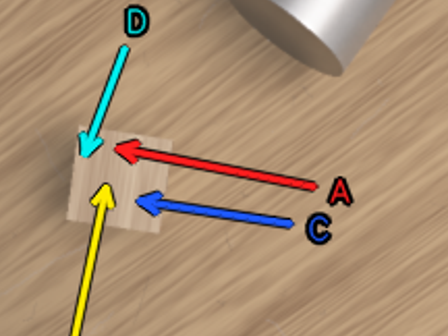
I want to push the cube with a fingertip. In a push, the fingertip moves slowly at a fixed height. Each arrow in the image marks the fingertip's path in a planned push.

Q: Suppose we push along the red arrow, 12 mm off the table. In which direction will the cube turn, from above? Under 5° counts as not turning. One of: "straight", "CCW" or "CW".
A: CCW
